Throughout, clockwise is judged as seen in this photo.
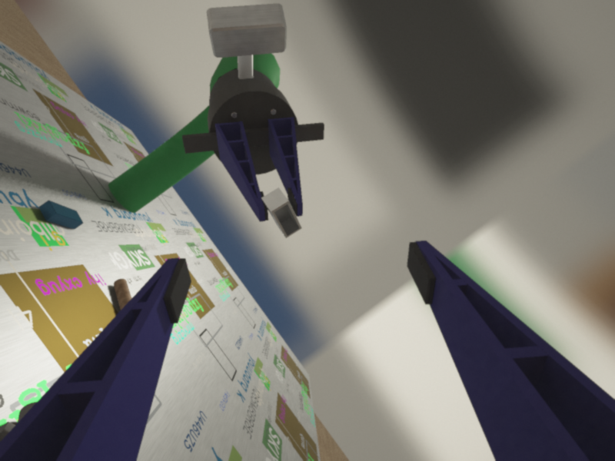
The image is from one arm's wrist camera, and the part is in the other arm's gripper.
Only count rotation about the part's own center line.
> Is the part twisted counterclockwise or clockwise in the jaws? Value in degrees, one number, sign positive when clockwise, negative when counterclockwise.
-20

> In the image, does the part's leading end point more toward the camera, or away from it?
Toward
